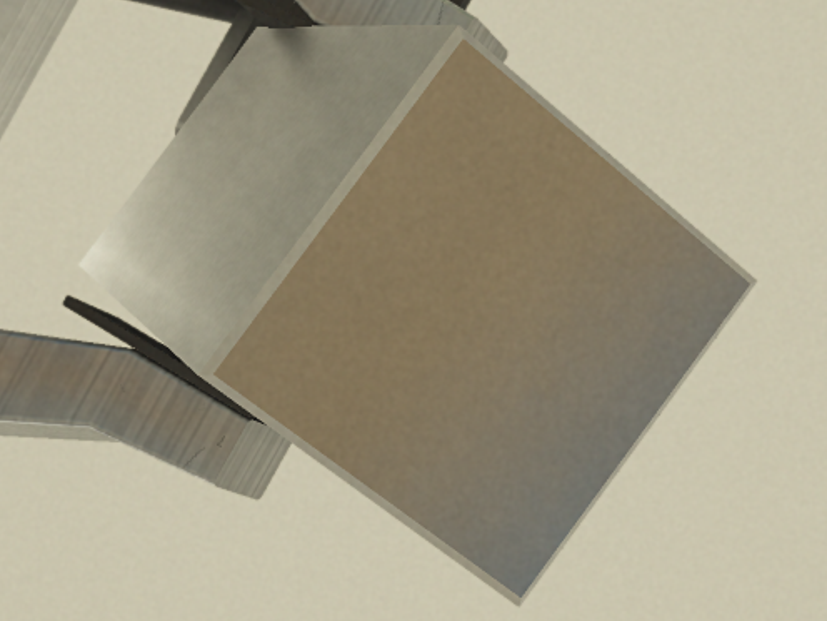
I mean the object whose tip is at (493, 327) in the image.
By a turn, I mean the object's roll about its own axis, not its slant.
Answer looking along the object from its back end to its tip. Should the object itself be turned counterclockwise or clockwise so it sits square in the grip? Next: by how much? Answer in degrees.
8° clockwise

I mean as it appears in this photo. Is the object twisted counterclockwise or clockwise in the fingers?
clockwise

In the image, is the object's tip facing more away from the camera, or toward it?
toward
